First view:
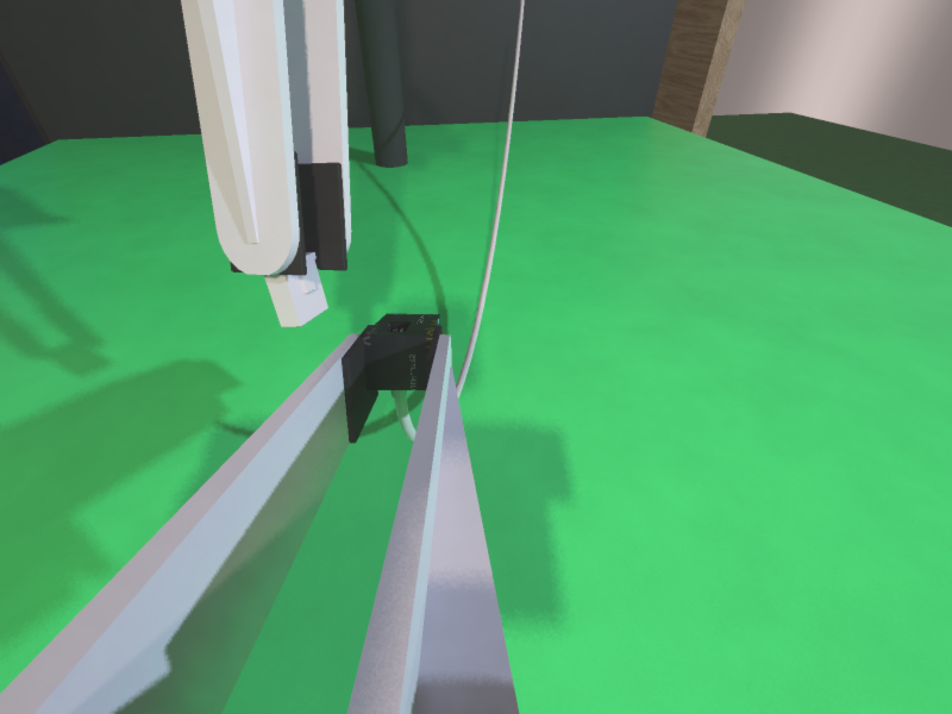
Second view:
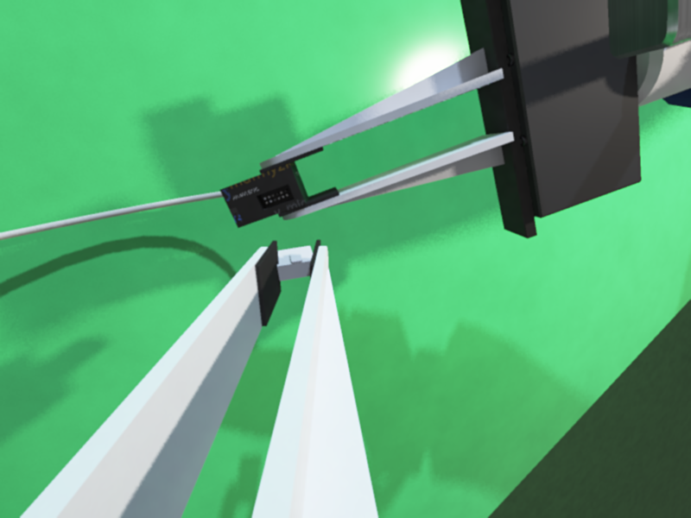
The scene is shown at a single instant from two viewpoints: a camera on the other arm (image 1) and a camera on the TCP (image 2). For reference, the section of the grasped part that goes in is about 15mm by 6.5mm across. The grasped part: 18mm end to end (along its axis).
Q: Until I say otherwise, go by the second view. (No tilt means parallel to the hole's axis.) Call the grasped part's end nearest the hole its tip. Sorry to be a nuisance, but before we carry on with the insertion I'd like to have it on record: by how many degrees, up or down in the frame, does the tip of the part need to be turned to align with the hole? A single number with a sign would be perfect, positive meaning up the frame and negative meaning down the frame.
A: -5°
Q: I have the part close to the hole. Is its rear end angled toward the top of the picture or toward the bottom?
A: Bottom
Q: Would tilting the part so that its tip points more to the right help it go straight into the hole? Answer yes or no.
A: yes
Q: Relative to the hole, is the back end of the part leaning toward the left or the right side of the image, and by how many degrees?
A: Toward the right side, 12 degrees
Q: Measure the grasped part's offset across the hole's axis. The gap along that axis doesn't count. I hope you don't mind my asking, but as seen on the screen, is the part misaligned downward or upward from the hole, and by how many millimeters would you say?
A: Downward, 26 mm
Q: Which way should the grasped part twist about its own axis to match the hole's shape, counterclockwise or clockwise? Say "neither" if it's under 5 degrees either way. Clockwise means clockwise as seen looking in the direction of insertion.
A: Counterclockwise
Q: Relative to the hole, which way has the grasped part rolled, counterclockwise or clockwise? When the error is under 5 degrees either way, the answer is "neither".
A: Clockwise
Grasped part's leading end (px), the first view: (306, 317)
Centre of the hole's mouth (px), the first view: (396, 326)
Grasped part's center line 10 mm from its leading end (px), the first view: (296, 285)
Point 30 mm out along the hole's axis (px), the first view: (393, 221)
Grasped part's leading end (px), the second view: (295, 254)
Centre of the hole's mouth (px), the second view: (275, 197)
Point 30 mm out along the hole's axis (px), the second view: (258, 210)
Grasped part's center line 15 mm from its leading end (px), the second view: (297, 267)
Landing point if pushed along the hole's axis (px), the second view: (295, 253)
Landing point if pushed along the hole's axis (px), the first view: (306, 324)
